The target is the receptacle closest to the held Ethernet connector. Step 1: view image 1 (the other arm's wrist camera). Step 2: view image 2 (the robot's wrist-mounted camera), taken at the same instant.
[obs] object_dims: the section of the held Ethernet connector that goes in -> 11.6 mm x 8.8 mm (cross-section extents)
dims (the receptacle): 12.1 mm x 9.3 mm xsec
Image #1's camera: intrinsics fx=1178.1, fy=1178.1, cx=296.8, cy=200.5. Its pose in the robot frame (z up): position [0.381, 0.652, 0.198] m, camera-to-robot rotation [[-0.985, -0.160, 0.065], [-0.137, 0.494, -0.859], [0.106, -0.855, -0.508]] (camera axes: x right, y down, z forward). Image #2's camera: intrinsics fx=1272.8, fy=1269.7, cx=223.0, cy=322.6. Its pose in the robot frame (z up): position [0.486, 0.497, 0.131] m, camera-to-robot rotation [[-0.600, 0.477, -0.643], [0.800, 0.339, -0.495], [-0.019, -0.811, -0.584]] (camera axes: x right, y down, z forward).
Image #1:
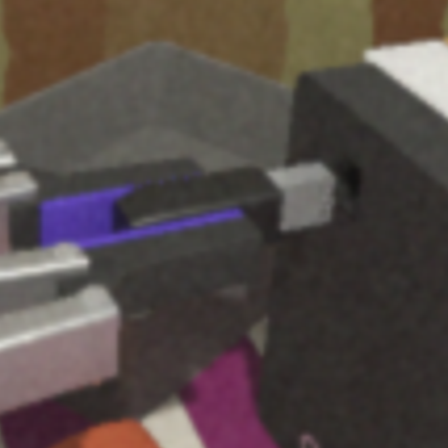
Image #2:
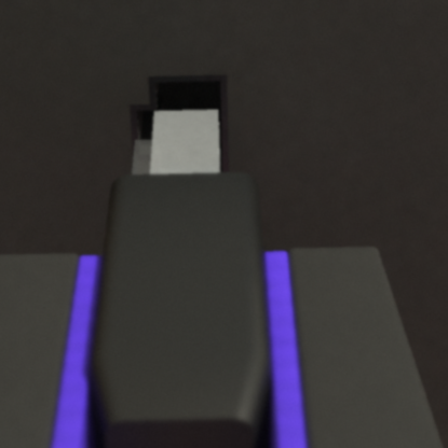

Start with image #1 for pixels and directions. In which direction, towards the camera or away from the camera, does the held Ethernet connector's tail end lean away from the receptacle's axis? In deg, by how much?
0°
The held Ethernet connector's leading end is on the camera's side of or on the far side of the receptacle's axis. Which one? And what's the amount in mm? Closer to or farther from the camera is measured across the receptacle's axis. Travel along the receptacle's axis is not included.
Far side, 0.1 mm
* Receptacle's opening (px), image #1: (349, 187)
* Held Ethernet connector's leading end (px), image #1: (325, 191)
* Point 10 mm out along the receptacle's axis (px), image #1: (311, 194)
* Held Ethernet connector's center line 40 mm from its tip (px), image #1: (163, 224)
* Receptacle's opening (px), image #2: (189, 131)
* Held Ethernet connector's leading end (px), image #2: (188, 158)
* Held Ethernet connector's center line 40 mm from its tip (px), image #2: (183, 395)
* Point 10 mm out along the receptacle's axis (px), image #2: (188, 175)
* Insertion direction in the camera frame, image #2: [-0.01, -0.58, 0.81]
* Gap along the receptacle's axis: 6.2 mm
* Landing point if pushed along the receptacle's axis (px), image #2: (188, 131)
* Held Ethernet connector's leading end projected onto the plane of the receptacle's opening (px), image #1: (349, 187)
